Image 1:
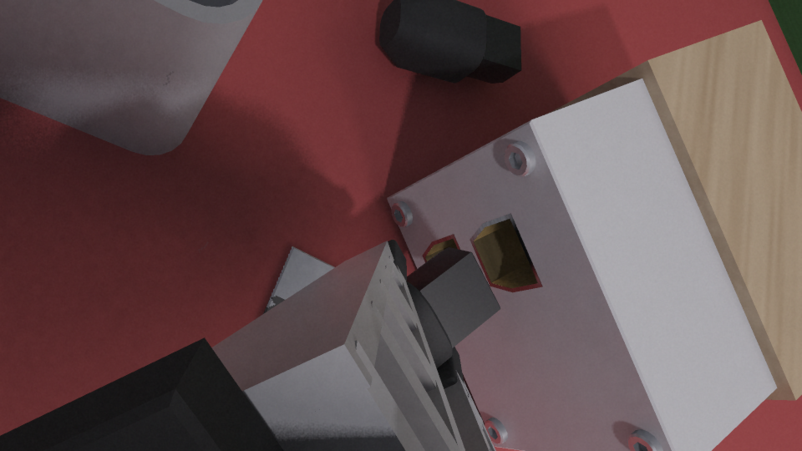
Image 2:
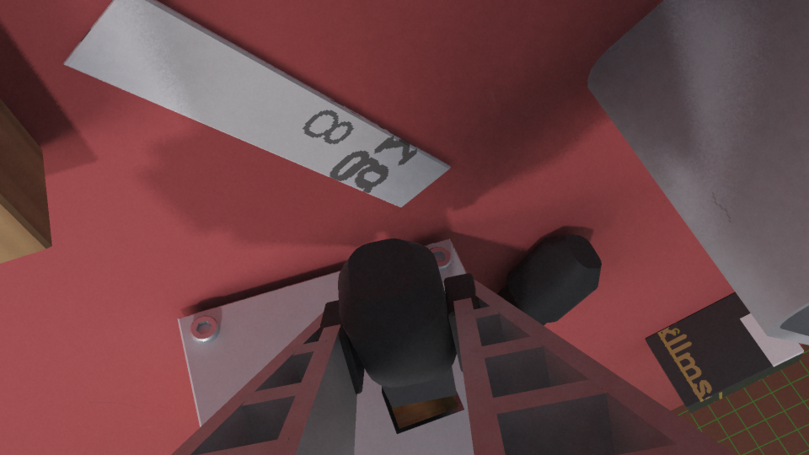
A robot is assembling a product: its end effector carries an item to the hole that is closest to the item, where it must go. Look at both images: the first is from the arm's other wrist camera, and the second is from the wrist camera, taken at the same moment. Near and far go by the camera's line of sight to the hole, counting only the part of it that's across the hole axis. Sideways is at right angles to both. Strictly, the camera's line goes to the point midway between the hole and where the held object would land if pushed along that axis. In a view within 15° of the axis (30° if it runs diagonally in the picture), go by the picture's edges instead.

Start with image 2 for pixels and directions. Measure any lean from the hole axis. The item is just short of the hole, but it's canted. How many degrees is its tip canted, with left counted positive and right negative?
-15°
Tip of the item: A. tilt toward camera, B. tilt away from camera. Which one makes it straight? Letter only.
B
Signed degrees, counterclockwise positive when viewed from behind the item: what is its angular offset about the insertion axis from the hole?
-14
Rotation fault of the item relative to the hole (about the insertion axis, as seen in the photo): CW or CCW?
CW
